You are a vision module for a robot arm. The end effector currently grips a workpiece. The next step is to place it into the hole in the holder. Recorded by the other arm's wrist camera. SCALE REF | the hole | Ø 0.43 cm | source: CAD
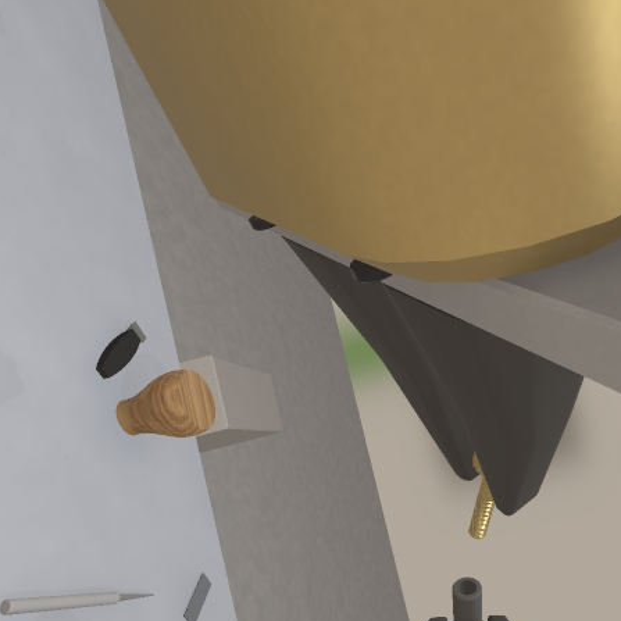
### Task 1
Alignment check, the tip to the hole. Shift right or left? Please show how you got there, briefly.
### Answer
Tip at (477, 532), hole at (467, 587)
Gap along the axis ≈ 13.0 mm
Pushed straight in, it lands at (477, 574)
Its miss has a component of 10.5 px right
Scale that way ≈ 4.36 px/mm
Offset = 10.5 / 4.36 = 2.4 mm
=> left
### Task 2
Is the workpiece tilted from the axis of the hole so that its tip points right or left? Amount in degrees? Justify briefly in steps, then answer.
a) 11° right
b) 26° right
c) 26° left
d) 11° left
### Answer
Tip at (477, 532)
10 mm back along its center line: (485, 501)
If it were straight, that would be at (476, 496)
The difference has a component of 9.0 px right
At about 4.78 px/mm, that's 9.0 / 4.78 = 1.9 mm
Its rear end leans asin(1.9 / 10) = 11° that way, so its tip points left
=> d
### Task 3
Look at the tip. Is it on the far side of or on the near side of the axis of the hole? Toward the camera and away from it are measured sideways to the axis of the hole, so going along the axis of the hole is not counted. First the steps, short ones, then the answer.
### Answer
Tip at (477, 532), hole at (467, 587)
Gap along the axis ≈ 13.0 mm
Pushed straight in, it lands at (477, 574)
Its miss has a component of 12.7 px to the far side
Scale that way ≈ 3.38 px/mm
Offset = 12.7 / 3.38 = 3.8 mm
=> far side
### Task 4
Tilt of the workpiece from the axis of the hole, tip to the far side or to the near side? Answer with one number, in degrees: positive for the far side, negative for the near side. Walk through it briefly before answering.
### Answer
Tip at (477, 532)
10 mm back along its center line: (485, 501)
If it were straight, that would be at (476, 496)
The difference has a component of 3.5 px to the near side
At about 3.06 px/mm, that's 3.5 / 3.06 = 1.1 mm
Its rear end leans asin(1.1 / 10) = 6° that way, so its tip points to the far side
=> +6
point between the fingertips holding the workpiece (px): (495, 483)
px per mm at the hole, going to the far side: 3.5
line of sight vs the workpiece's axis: 42°
